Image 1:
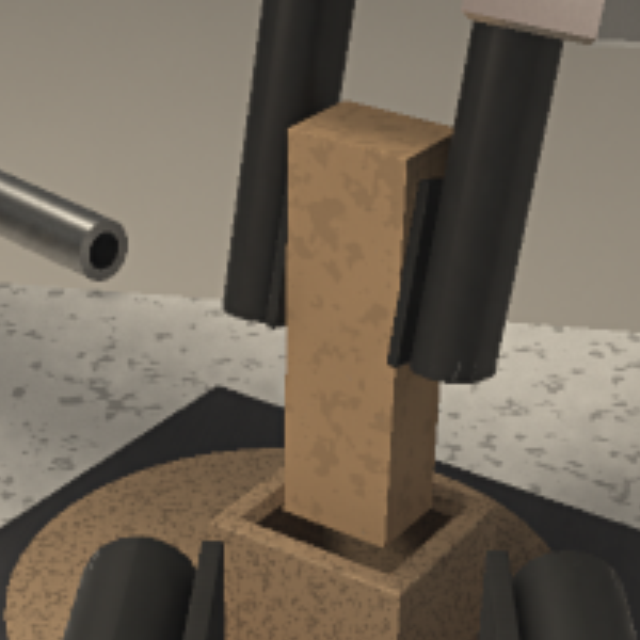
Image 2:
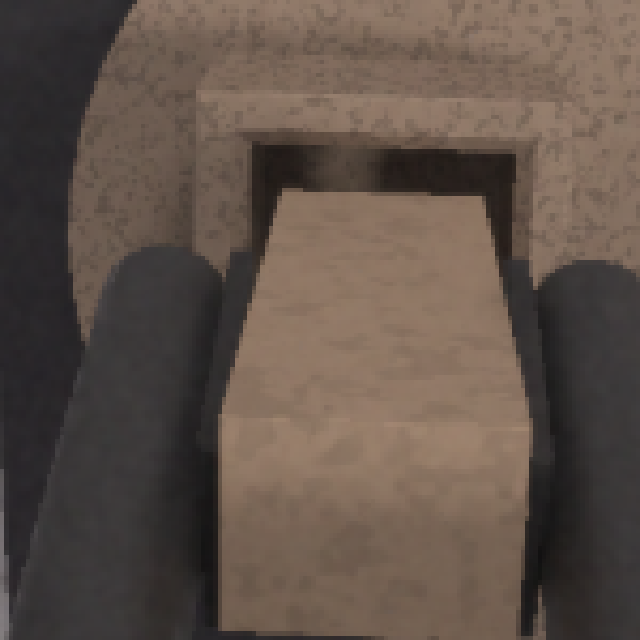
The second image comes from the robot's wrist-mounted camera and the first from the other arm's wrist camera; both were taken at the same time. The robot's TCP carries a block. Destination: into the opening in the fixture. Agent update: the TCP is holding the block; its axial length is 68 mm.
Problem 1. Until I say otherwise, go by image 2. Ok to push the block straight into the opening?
Yes. It's lined up and straight, so slide it straight in.
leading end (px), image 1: (357,509)
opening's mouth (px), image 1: (354,512)
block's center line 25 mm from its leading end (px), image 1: (363,383)
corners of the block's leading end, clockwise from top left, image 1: (283,510), (332,472), (431,507), (384,548)
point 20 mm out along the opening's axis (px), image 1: (358,412)
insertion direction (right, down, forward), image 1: [-0.04, 0.79, 0.61]
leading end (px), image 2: (379,268)
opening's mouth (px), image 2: (380,258)
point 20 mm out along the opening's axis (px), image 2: (379,313)
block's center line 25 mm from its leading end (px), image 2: (377,340)
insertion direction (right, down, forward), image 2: [0.00, -0.33, 0.94]
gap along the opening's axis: 0.2 mm
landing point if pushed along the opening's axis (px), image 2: (379,267)
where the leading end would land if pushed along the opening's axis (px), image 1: (357,509)
